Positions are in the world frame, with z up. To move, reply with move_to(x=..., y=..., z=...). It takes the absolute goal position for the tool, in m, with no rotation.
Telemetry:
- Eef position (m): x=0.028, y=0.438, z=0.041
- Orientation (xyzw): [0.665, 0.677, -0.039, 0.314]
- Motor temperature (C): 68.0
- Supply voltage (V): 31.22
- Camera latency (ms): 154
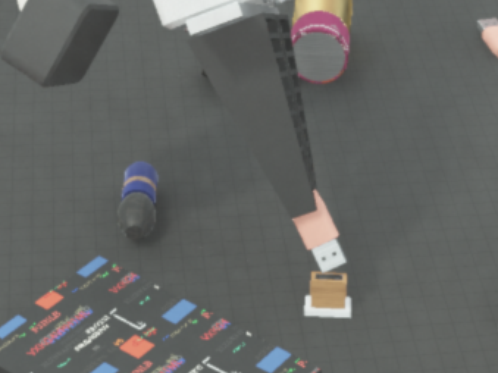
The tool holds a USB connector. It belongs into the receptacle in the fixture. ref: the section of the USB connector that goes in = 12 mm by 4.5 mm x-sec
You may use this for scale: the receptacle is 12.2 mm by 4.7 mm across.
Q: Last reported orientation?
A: [0.665, 0.677, -0.039, 0.314]
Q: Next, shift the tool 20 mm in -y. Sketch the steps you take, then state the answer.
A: Now at x=0.028, y=0.438, z=0.041
Move by x=0.000, y=-0.020, z=0.000
x: 0.028 + 0.000 = 0.028
y: 0.438 - 0.020 = 0.418
z: 0.041 + 0.000 = 0.041
Answer: move_to(x=0.028, y=0.418, z=0.041)
